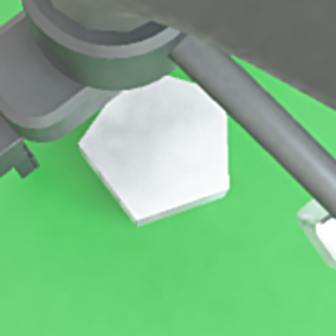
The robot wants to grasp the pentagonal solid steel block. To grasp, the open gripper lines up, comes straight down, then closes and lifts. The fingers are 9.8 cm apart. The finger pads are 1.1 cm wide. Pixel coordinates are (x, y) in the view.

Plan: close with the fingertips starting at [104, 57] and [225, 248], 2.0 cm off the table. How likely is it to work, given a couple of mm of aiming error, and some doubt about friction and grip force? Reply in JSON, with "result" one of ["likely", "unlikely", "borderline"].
{"result": "likely"}
